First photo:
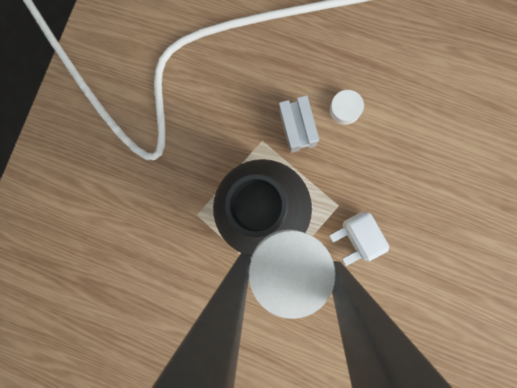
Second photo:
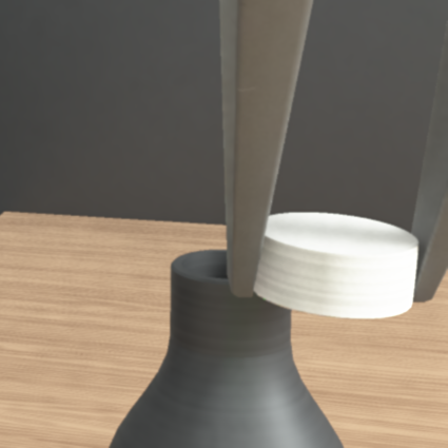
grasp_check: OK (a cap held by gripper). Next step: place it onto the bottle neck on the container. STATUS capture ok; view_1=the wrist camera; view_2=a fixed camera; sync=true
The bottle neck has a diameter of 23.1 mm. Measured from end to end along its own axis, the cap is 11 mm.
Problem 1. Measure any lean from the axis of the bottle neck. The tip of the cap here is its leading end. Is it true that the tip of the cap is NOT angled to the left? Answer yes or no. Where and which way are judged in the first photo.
no
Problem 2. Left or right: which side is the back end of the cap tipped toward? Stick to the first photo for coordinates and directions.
Right
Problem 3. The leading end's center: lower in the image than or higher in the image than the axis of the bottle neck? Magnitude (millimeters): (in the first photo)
lower, 22.4 mm
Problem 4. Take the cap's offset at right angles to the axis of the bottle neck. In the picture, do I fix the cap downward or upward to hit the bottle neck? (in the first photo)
Fix it upward in the picture.
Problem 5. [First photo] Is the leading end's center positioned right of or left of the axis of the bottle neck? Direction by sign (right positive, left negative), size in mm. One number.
+11.8
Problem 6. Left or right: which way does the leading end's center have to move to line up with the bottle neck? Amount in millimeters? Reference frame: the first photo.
left, 11.8 mm
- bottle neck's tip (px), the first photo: (255, 205)
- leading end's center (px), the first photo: (288, 268)
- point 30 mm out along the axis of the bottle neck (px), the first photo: (247, 201)
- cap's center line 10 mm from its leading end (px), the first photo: (291, 273)
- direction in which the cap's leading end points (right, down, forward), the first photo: [0.00, 0.06, 1.00]
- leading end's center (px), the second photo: (329, 293)
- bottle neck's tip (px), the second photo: (231, 264)
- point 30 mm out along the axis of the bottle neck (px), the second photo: (234, 112)
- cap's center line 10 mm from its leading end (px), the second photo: (335, 239)
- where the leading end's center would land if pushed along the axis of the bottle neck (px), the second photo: (329, 298)
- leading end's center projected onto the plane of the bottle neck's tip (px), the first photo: (288, 268)
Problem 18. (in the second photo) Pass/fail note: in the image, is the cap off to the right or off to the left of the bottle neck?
Off to the right
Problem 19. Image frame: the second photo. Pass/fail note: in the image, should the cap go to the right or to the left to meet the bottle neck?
To the left
